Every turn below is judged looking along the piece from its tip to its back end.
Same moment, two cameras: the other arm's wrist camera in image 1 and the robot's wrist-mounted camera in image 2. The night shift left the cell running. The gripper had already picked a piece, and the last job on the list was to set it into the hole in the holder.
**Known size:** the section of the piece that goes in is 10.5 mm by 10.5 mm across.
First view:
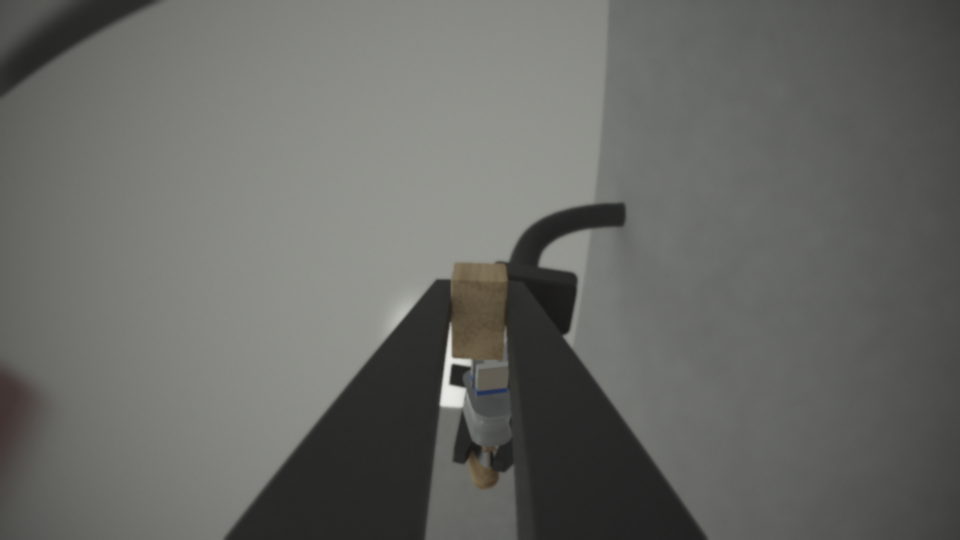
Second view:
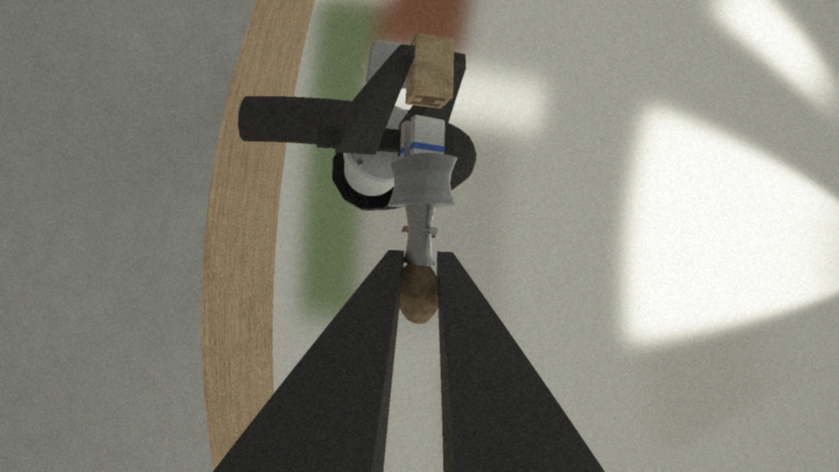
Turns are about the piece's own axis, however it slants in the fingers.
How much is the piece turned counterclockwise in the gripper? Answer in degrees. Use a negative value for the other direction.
27

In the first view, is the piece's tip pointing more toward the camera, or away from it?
Toward
